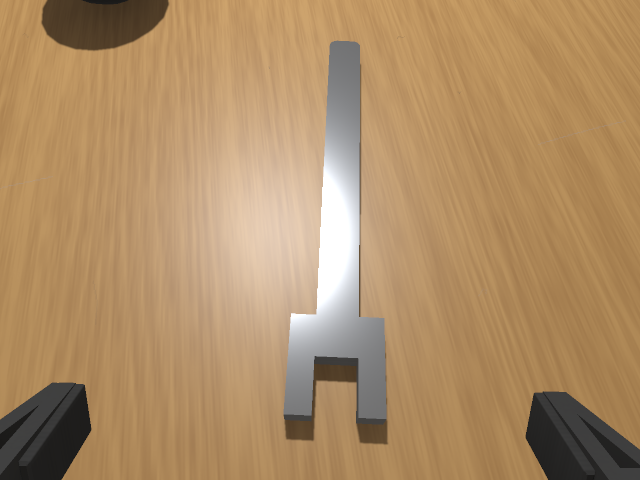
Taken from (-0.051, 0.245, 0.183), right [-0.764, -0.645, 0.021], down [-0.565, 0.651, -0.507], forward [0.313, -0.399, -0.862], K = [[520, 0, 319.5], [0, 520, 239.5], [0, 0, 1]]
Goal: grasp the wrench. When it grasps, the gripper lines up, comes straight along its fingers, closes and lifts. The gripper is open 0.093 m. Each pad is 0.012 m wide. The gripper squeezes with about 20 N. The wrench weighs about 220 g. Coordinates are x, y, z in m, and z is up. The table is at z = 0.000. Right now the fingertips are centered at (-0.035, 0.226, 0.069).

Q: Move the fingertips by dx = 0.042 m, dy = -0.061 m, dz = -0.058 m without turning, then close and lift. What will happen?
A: It's held firmly, and lifts cleanly.
